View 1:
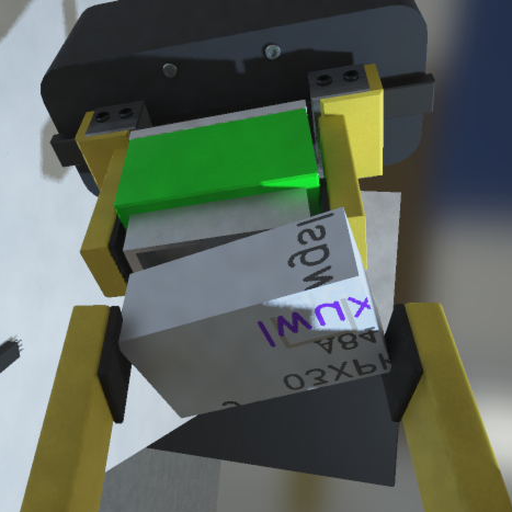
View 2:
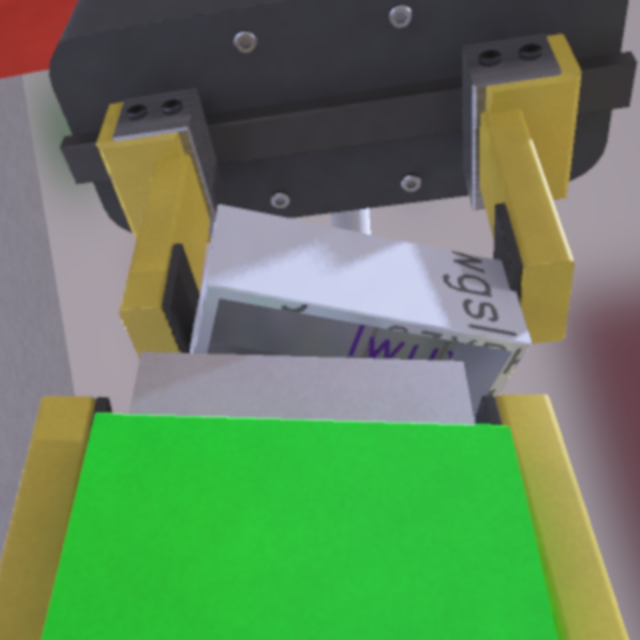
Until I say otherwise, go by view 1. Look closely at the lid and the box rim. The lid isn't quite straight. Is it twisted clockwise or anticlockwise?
anticlockwise
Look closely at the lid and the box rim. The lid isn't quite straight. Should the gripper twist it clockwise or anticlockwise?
clockwise
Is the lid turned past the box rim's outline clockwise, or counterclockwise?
counterclockwise
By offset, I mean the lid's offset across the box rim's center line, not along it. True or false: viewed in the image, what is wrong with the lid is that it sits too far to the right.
True
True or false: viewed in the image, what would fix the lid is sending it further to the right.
False
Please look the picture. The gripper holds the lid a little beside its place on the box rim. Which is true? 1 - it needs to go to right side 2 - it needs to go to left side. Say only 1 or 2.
2
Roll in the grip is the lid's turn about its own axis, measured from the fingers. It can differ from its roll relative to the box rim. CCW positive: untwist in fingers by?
-23°
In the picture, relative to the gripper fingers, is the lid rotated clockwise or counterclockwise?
It's rotated counterclockwise.
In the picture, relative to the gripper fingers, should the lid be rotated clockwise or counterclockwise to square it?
It should be rotated clockwise.
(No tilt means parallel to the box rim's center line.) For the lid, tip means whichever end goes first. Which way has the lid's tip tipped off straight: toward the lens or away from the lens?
Away from the lens, by 3°.
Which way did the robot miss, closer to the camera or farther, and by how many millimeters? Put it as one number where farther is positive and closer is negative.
-3.7 mm
